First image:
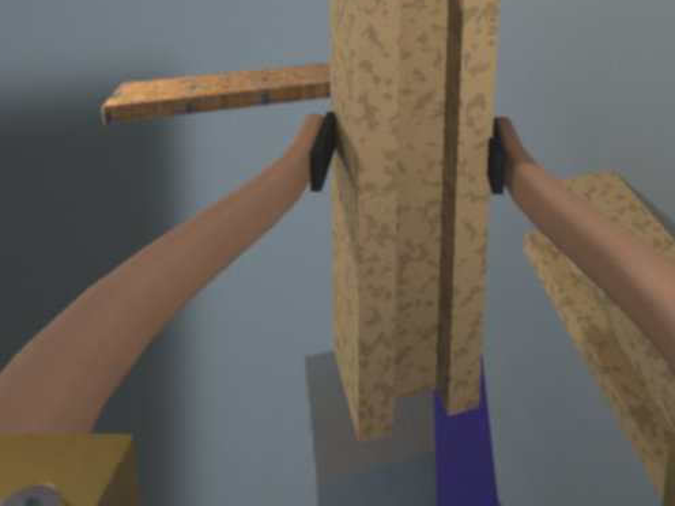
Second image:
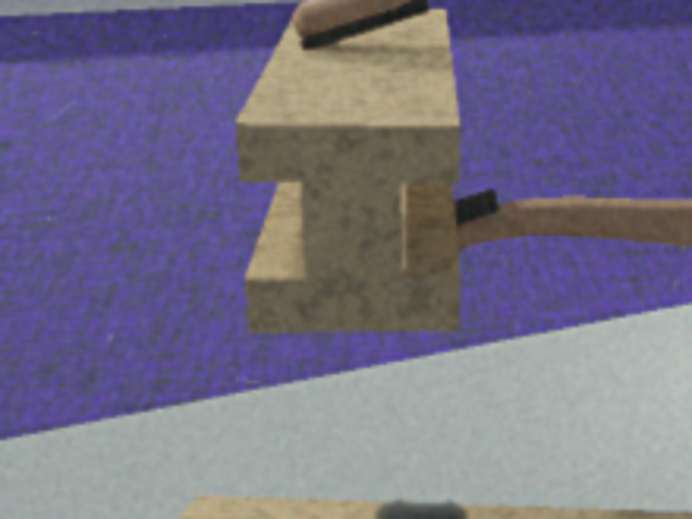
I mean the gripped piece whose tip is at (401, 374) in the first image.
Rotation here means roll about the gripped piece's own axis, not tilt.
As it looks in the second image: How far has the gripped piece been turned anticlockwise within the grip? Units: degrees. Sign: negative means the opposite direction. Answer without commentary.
-19.0
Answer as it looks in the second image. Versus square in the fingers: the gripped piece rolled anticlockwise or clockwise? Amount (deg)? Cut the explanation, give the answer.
Clockwise, 19.0°
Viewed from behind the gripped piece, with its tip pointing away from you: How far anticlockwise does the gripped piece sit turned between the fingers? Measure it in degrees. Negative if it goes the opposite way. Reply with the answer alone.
19.0
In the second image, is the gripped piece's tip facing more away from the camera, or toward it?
Toward
